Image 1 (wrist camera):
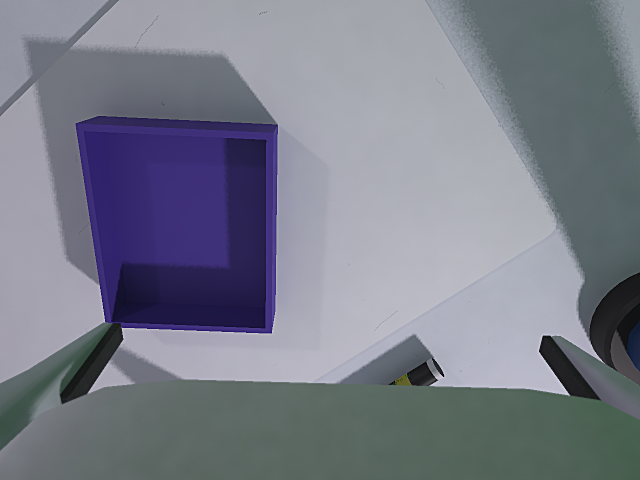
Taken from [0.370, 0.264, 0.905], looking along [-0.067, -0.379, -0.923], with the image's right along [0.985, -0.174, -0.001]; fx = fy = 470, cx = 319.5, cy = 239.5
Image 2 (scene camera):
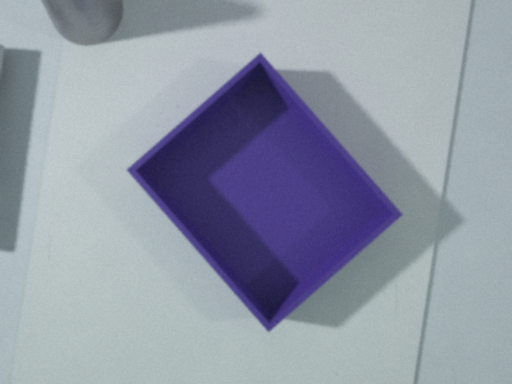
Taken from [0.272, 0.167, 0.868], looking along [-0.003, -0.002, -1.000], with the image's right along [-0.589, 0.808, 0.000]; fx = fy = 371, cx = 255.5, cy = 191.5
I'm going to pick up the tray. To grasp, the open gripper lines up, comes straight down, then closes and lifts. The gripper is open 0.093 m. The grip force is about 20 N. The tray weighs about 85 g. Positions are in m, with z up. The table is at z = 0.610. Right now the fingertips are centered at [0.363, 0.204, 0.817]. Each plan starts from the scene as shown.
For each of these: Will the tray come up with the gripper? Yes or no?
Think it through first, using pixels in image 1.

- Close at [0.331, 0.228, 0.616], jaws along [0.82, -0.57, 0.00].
Open fingertips: [192, 86] and [336, 151]
Their height above the table: 0.006 m
Way in: clear.
The fingers overlap it by 0.022 m from their tips.
They meet a corner or a slope.
That's too steep for friction to hold.
Answer: No

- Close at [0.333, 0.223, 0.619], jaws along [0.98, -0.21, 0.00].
Open fingertips: [193, 125] and [348, 130]
Their height above the table: 0.009 m
Way in: a finger hits the tray at [182, 134].
Answer: No

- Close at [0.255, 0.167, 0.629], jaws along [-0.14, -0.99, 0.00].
Open fingertips: [157, 169] and [179, 303]
Their height above the table: 0.019 m
Way in: clear.
Between the pads: nothing. They close 0.016 m short of it.
Answer: No
